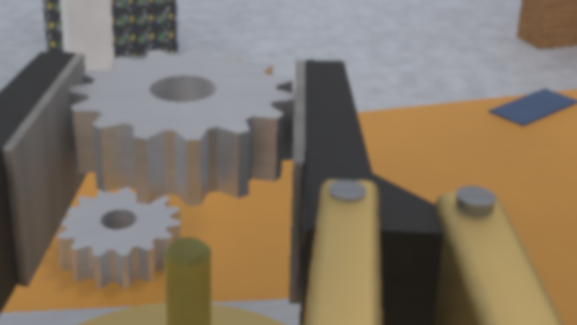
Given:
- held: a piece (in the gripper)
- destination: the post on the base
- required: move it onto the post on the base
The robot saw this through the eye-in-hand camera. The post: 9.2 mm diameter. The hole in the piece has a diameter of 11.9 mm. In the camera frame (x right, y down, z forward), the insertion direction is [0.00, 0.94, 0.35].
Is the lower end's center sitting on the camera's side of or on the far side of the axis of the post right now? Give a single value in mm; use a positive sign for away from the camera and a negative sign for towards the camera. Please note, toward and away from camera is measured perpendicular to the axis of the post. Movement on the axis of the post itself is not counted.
-0.8

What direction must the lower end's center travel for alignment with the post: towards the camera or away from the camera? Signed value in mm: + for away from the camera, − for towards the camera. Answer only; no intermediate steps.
0.8
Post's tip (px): (187, 247)
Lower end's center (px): (184, 147)
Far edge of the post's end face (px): (187, 237)
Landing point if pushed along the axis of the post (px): (186, 249)
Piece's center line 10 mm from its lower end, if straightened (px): (183, 97)
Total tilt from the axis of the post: 0°
